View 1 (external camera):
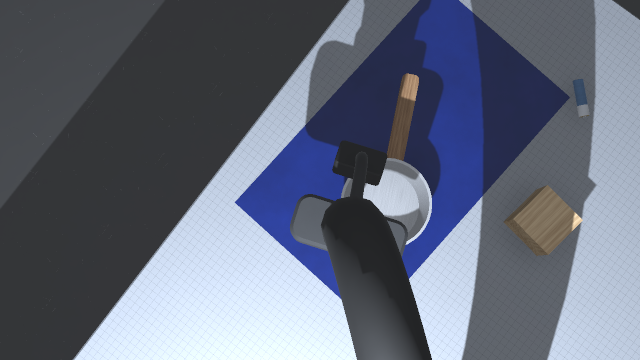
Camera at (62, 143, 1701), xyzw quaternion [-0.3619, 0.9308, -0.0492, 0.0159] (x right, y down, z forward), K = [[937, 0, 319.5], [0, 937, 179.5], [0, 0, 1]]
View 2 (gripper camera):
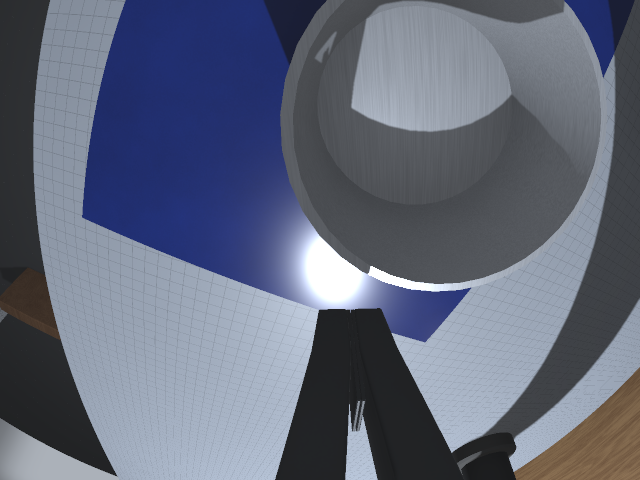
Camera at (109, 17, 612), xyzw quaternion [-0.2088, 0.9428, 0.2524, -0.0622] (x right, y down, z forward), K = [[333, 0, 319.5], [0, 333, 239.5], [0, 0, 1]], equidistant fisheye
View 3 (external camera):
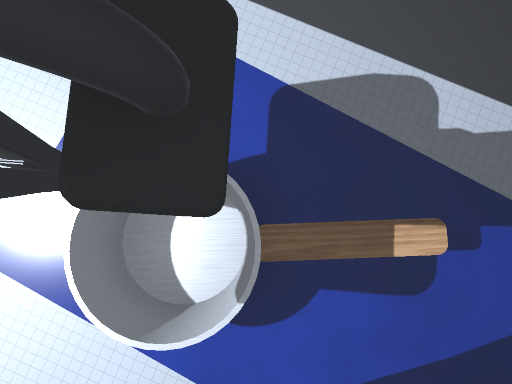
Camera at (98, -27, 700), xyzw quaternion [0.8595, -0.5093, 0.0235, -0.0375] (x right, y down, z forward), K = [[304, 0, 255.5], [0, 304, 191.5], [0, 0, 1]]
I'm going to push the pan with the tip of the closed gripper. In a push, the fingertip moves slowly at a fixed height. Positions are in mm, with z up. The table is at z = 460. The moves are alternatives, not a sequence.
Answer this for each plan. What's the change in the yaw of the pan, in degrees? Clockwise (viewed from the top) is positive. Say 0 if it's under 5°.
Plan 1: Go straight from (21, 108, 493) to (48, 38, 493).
0
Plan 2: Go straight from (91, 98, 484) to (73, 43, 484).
0
